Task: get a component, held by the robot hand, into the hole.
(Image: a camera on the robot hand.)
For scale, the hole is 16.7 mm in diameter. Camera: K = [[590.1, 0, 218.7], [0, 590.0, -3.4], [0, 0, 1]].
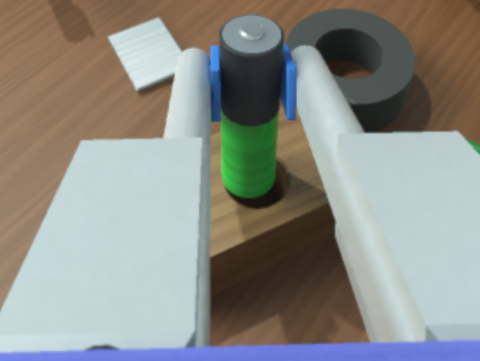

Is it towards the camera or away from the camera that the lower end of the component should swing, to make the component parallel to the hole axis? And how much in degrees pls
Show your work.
Lower end at (248, 175)
50 mm back along its center line: (251, 33)
If it were straight, that would be at (245, 49)
The difference has a component of 17.3 px away from the camera
At about 3.39 px/mm, that's 17.3 / 3.39 = 5.1 mm
Its back end leans asin(5.1 / 50) = 6° that way, so its lower end points towards the camera
So: away, 6 degrees
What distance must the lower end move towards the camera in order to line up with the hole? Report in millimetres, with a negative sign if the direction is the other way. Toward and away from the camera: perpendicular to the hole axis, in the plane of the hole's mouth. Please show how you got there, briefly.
Lower end at (248, 175), hole at (257, 178)
Gap along the axis ≈ 0.8 mm
Pushed straight in, it lands at (248, 177)
Its miss has a component of 1.3 px away from the camera
Scale that way ≈ 3.34 px/mm
Offset = 1.3 / 3.34 = 0.4 mm
So: +0.4
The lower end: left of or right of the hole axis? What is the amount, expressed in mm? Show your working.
Lower end at (248, 175), hole at (257, 178)
Gap along the axis ≈ 0.8 mm
Pushed straight in, it lands at (248, 177)
Its miss has a component of 8.8 px left
Scale that way ≈ 3.71 px/mm
Offset = 8.8 / 3.71 = 2.4 mm
So: left, 2.4 mm
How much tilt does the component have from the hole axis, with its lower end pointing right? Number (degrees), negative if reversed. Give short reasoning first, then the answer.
Lower end at (248, 175)
50 mm back along its center line: (251, 33)
If it were straight, that would be at (245, 49)
The difference has a component of 6.6 px right
At about 4.64 px/mm, that's 6.6 / 4.64 = 1.4 mm
Its back end leans asin(1.4 / 50) = 2° that way, so its lower end points left
So: -2
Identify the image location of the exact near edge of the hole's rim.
(257, 207)
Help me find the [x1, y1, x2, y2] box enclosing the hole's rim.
[226, 151, 288, 207]
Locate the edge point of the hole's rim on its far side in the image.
(256, 151)
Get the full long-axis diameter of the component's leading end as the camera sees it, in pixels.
53 px
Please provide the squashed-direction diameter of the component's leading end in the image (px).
44 px
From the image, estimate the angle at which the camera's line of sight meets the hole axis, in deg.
30 degrees
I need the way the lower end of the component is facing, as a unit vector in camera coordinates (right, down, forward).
[0.01, 0.80, 0.60]
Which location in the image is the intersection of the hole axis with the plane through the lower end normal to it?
(257, 176)
